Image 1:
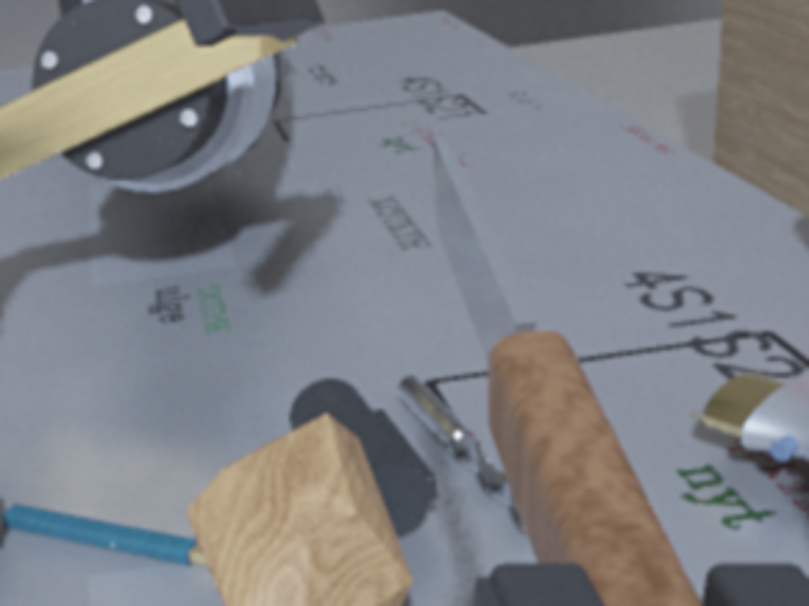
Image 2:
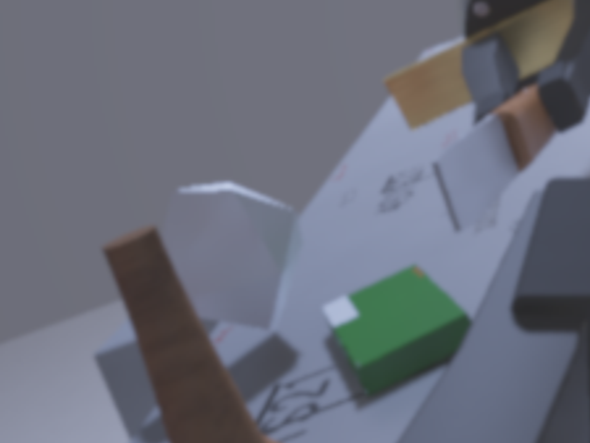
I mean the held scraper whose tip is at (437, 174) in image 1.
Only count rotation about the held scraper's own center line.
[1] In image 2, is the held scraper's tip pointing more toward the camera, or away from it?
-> Toward
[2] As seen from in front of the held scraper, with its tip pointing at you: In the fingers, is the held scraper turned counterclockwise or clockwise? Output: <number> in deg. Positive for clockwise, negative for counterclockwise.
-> 7
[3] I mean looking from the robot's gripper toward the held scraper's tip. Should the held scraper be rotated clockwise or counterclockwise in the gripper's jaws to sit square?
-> Clockwise
